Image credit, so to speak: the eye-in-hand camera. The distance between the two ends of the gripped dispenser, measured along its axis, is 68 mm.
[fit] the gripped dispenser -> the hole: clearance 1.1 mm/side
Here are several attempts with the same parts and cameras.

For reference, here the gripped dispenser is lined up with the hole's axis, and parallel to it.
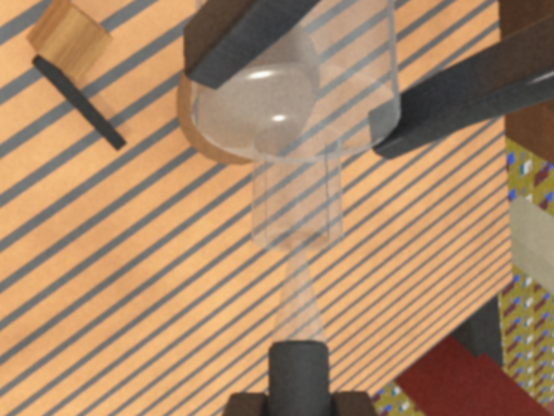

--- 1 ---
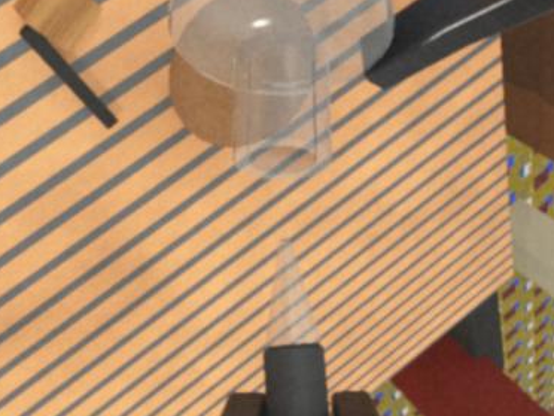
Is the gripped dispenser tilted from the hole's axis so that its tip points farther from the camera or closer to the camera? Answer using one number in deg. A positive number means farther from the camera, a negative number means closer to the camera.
-5.4
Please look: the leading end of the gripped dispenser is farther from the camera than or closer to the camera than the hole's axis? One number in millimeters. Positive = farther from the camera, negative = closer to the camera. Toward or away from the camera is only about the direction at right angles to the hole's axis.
10.9

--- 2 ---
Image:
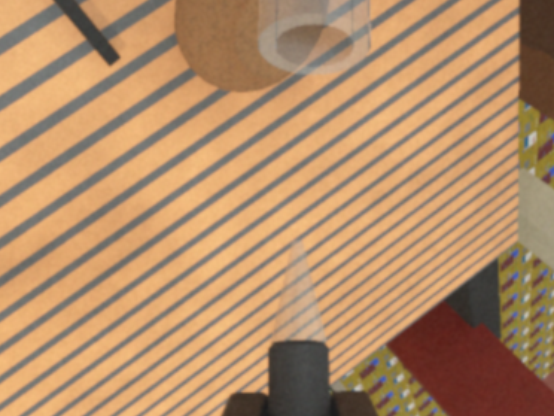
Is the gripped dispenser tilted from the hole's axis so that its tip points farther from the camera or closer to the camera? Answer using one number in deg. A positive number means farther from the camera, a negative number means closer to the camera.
2.3
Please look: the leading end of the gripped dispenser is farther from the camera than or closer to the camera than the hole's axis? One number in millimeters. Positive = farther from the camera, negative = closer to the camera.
31.2

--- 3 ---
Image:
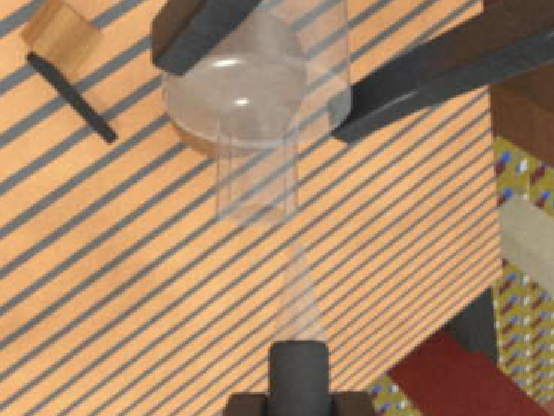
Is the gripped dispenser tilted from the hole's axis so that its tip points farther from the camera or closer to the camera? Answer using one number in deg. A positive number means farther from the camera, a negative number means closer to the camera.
0.0
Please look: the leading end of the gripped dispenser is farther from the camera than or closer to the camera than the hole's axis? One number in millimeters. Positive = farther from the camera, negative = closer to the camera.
-12.0

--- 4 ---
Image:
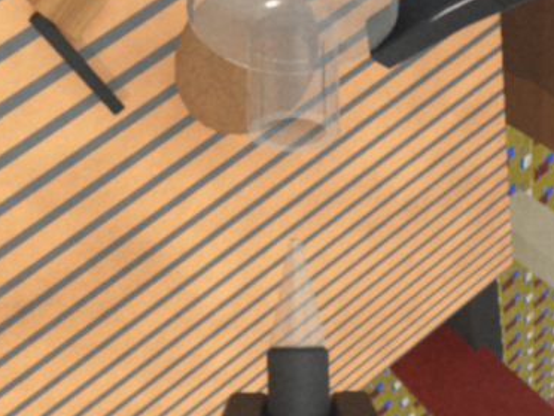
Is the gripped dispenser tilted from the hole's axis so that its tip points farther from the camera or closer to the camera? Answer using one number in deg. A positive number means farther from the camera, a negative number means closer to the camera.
-8.8
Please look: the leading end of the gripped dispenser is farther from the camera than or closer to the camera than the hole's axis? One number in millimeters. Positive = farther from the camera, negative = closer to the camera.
2.2

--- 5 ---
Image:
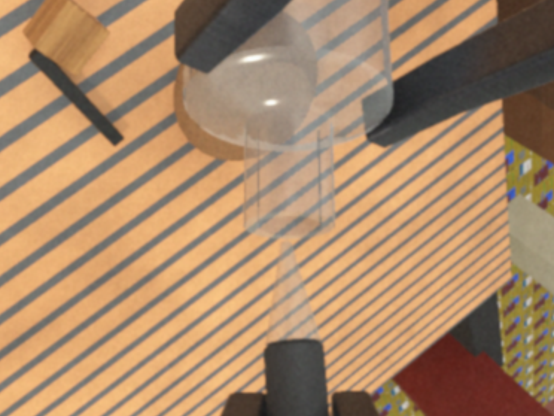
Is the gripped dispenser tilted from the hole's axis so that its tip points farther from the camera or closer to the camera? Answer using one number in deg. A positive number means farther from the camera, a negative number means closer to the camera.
1.8
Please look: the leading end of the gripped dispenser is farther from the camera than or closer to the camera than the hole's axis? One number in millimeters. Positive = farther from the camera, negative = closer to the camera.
2.4

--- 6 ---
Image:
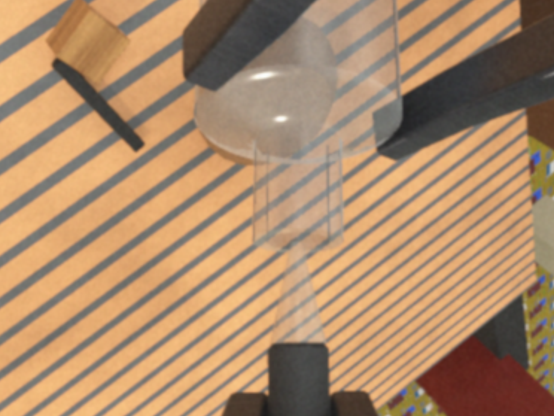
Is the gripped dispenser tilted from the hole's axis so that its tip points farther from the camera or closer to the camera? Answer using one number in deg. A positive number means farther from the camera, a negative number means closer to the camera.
-2.8
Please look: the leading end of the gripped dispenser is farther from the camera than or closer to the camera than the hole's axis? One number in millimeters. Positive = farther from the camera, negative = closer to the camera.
-1.8

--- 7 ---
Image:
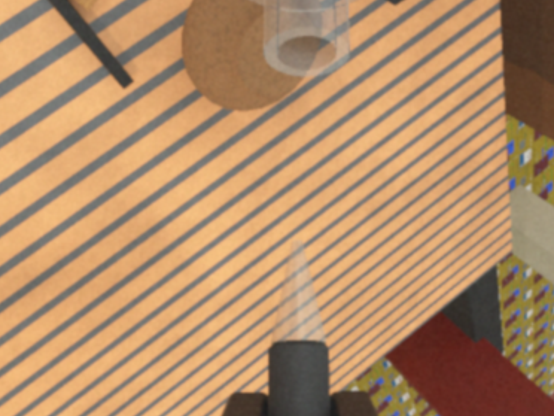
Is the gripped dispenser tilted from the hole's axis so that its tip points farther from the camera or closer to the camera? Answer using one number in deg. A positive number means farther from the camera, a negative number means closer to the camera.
0.0
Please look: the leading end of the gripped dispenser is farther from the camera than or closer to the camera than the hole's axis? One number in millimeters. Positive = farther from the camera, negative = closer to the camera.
3.4
